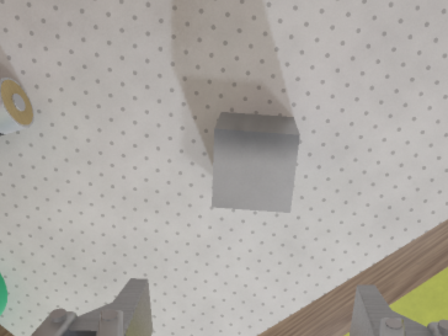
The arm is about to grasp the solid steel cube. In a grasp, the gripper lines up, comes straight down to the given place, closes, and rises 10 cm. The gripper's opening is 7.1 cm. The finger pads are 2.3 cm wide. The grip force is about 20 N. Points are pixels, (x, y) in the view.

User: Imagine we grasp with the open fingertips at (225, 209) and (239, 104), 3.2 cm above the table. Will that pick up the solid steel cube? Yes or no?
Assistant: Yes
